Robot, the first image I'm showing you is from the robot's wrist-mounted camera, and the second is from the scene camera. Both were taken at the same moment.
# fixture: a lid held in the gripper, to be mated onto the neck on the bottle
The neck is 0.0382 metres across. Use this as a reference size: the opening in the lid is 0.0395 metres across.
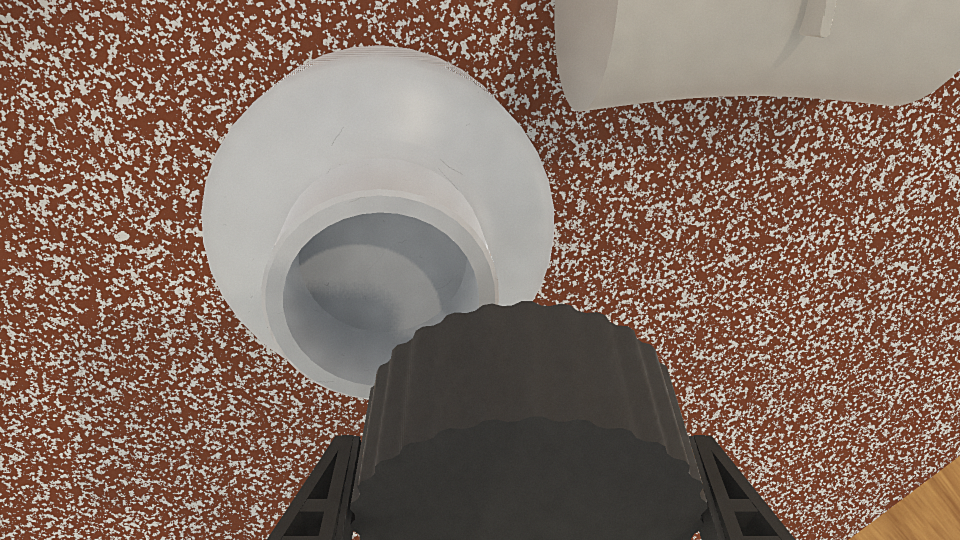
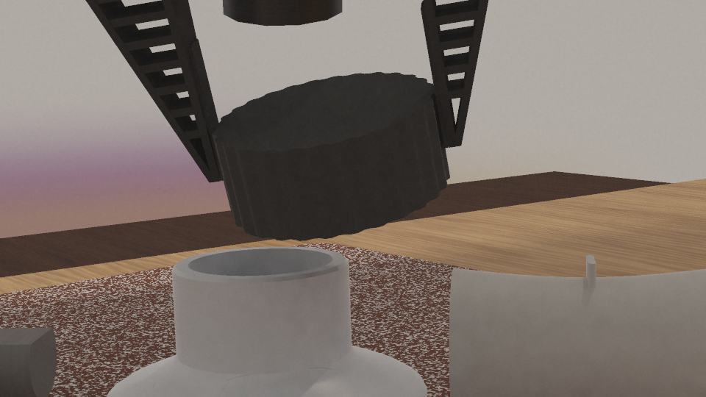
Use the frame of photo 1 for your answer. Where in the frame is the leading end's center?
(520, 412)
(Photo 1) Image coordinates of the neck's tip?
(383, 304)
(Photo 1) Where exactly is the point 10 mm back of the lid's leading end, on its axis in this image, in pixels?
(523, 471)
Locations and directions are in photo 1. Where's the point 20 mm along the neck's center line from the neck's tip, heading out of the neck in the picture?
(381, 373)
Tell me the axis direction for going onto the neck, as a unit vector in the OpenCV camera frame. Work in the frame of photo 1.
[-0.13, -0.41, 0.90]
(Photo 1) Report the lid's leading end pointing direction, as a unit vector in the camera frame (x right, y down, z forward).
[0.00, -0.63, 0.77]
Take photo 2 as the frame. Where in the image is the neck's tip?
(260, 261)
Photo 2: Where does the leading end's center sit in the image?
(340, 192)
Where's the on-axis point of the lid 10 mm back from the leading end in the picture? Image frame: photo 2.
(331, 146)
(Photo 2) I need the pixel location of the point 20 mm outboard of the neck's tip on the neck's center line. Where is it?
(256, 169)
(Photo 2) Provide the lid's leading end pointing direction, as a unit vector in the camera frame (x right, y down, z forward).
[0.19, 0.91, 0.36]
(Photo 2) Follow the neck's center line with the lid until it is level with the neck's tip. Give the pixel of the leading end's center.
(343, 271)
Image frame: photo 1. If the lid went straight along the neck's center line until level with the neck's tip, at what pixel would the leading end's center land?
(502, 354)
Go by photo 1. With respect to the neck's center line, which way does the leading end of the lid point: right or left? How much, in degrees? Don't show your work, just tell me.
Right, 9 deg
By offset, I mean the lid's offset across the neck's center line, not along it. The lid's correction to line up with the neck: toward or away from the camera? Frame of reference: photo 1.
Toward
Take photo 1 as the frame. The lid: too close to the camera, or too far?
Too far
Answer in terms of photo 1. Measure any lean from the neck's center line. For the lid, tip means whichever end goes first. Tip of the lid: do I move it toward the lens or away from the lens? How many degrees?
Away from the lens, 14°
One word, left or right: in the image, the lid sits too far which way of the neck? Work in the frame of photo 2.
right
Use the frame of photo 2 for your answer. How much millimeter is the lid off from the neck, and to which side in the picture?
17.3 mm to the right
